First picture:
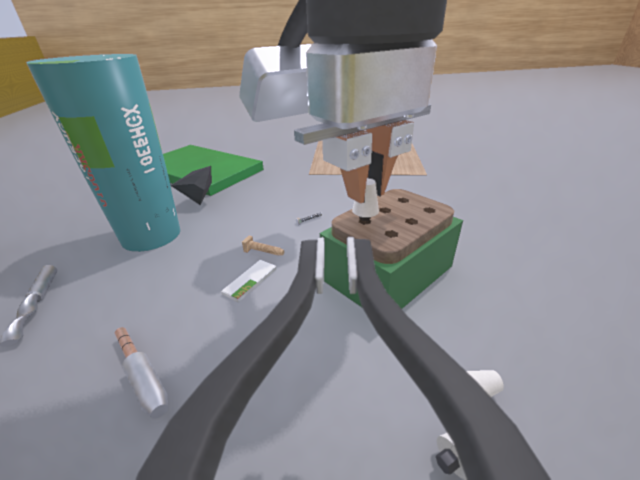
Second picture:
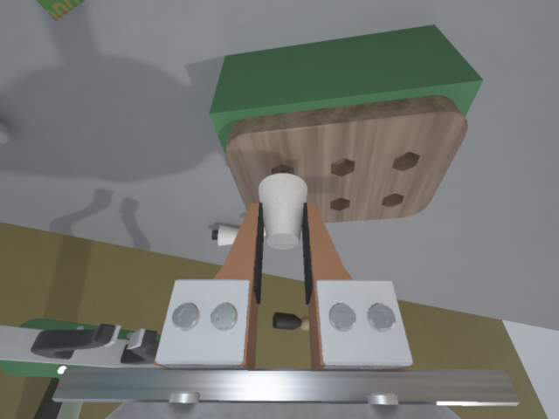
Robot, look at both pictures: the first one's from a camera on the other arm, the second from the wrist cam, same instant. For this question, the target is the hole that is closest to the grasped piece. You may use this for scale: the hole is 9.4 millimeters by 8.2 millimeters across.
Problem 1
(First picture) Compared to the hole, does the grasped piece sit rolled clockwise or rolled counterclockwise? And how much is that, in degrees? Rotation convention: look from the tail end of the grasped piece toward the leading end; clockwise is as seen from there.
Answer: 7° clockwise
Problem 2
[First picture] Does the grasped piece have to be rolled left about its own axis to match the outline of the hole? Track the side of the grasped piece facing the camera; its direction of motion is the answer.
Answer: No
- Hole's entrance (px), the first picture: [364, 221]
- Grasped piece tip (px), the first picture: [365, 218]
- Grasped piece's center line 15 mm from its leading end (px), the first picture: [366, 197]
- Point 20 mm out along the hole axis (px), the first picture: [366, 193]
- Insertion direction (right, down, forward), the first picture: [0.03, 0.83, 0.56]
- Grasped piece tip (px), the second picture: [282, 178]
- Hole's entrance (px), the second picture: [282, 173]
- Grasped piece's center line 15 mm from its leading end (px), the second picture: [282, 212]
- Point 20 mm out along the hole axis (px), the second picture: [283, 218]
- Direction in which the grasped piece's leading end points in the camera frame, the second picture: [0.01, -0.81, 0.59]
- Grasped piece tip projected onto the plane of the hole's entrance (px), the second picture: [282, 173]
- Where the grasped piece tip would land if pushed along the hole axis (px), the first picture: [364, 221]
